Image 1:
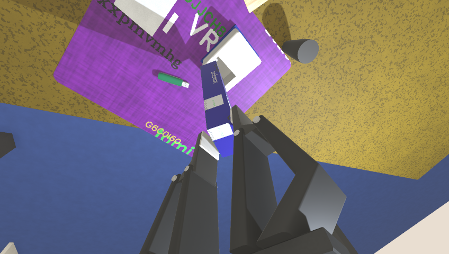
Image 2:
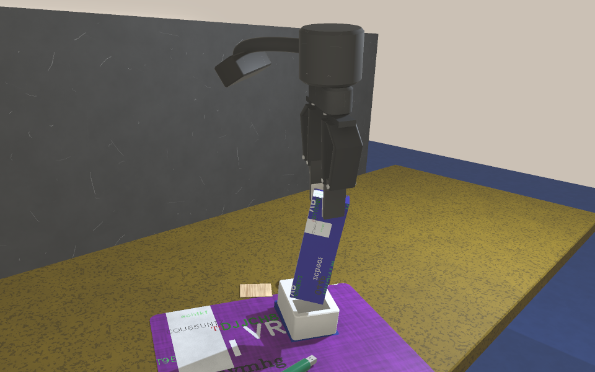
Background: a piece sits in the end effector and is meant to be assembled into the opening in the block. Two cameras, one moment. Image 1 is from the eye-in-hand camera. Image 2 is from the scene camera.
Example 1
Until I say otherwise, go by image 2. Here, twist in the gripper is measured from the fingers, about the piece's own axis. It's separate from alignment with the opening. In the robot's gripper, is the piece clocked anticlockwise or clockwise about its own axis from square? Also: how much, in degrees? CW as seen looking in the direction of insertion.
24° clockwise

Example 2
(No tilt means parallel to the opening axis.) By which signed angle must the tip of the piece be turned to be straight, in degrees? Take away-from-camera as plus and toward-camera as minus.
+3°

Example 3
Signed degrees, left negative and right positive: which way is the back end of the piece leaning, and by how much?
+6°

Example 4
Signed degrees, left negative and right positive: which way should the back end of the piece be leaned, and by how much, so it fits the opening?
-6°

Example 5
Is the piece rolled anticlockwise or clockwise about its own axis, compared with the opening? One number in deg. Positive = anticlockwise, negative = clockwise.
-24

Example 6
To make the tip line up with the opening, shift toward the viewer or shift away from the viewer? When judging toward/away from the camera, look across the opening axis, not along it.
away

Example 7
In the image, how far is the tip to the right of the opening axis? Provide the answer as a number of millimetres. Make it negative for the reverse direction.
-6.5

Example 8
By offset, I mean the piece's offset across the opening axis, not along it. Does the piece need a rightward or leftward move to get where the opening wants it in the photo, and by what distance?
Rightward, 6.5 mm
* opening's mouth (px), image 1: (221, 72)
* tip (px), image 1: (212, 76)
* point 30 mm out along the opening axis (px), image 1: (222, 79)
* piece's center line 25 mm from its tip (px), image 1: (214, 84)
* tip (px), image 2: (307, 295)
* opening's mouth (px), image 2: (311, 304)
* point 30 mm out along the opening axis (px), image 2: (313, 284)
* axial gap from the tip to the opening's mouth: 23.1 mm
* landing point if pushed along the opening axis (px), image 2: (305, 310)
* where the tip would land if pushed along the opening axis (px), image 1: (212, 70)
